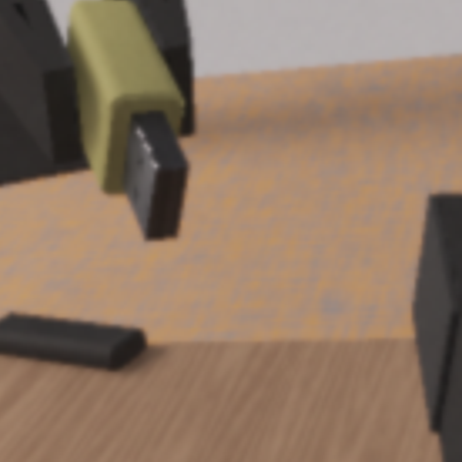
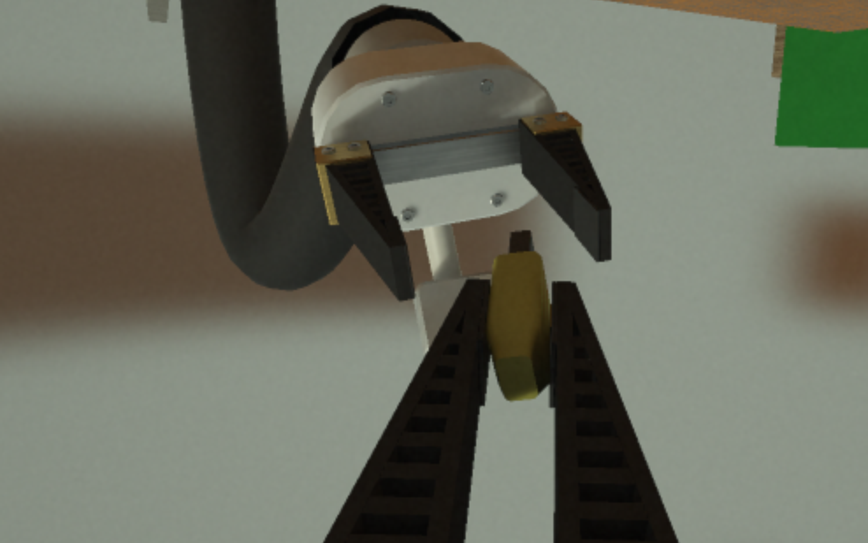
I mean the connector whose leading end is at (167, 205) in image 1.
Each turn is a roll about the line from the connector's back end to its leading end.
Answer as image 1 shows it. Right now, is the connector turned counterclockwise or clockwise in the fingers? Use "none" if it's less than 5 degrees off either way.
clockwise
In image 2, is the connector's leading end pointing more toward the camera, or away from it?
away
